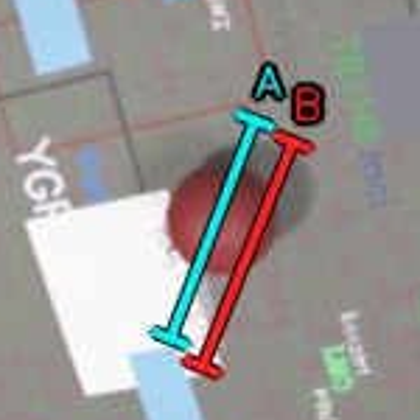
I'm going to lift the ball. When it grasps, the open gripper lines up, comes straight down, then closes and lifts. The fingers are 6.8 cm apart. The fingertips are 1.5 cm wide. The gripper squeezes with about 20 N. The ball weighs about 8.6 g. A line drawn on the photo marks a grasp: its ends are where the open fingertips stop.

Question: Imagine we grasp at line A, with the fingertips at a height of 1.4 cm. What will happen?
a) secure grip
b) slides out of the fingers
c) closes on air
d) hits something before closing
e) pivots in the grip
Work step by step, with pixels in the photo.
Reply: Open fingertips: (170, 338) and (254, 120)
Way in: clear.
The fingers overlap it by 1.7 cm from their tips.
Width at the pads: 3.0 cm
Once gripped, the pads press on it head-on.
Weight: about 8.6 g
Center of mass: (222, 219), 0.1 cm horizontally from the middle of where it's gripped
The pads can hold that.
Answer: a
